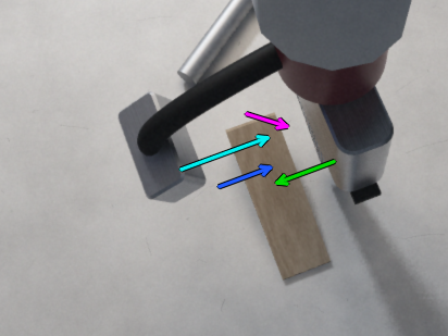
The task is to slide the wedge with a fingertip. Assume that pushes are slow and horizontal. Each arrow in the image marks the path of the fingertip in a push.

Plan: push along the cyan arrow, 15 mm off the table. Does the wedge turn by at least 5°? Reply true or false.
true
